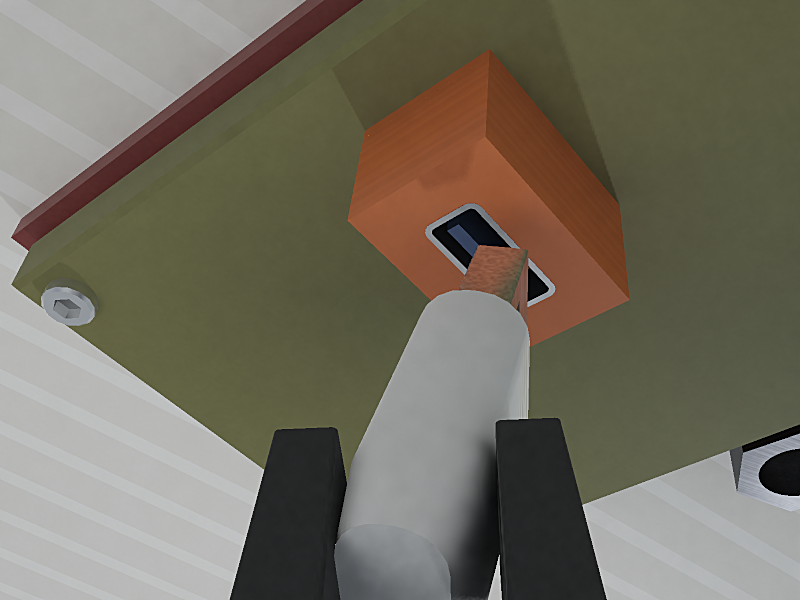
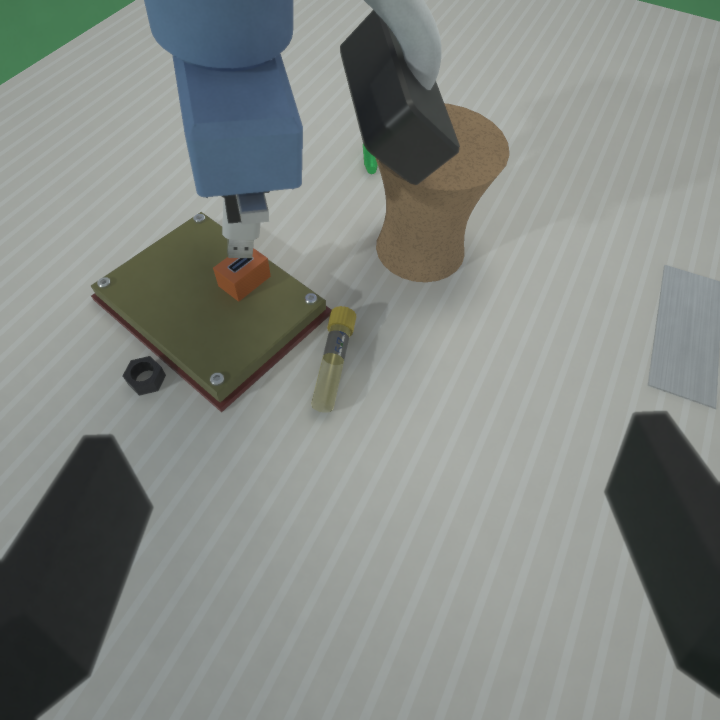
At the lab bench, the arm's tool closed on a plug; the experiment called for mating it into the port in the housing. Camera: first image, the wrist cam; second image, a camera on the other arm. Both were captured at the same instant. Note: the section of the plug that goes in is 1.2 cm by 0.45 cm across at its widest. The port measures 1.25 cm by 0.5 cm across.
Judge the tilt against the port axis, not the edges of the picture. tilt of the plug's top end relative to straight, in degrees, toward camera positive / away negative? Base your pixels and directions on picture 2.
-9°

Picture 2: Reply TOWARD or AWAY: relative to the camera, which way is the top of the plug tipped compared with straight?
AWAY

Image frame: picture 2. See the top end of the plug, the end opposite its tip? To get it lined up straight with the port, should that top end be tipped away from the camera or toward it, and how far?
Toward the camera, 9 degrees.

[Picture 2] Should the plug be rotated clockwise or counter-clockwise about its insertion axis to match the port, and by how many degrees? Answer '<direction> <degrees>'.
counter-clockwise 35

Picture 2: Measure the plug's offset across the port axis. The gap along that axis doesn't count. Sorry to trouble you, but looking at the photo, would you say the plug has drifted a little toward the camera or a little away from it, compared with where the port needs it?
toward

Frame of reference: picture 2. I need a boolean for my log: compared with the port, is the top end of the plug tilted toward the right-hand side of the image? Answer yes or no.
yes
